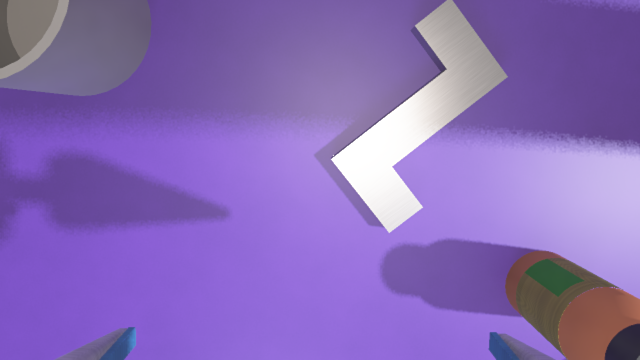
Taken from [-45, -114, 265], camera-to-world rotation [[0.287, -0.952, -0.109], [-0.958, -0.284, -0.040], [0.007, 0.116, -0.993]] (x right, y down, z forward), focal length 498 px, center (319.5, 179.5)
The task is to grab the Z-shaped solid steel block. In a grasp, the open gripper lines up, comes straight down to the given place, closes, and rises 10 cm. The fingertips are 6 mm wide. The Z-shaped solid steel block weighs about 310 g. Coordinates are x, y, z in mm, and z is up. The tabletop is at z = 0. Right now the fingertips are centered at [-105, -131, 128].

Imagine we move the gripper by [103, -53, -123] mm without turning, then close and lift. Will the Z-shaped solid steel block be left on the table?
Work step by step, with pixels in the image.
Open fingertips: [371, 77] and [567, 81]
Their height above the table: 5 mm
Way in: clear.
The fingers overlap it by 7 mm from their tips.
Width at the pads: 37 mm
Once gripped, the pads press on it about 20° from head-on.
Weight: about 310 g
Center of mass: [416, 118], 32 mm horizontally from the middle of where it's gripped
The pads can hold that.
Answer: No
